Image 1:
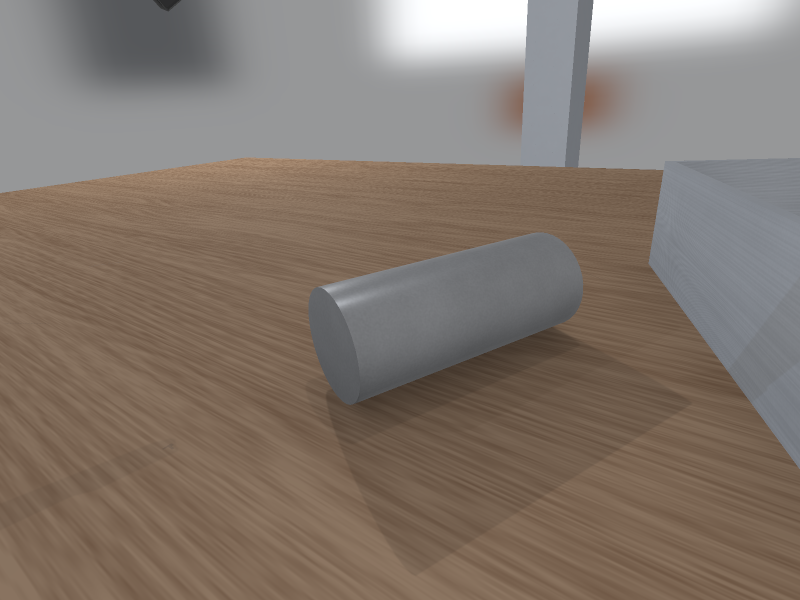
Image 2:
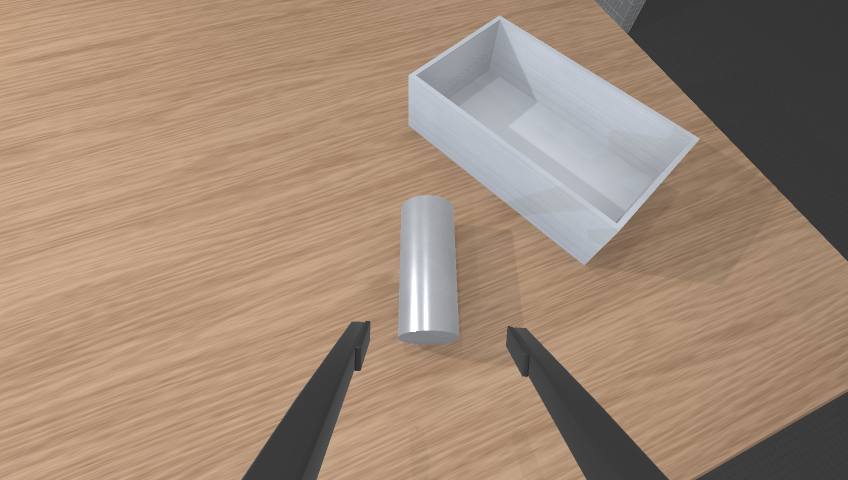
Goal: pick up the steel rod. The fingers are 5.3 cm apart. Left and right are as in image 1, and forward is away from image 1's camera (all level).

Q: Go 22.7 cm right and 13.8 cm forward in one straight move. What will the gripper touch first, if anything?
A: Nothing
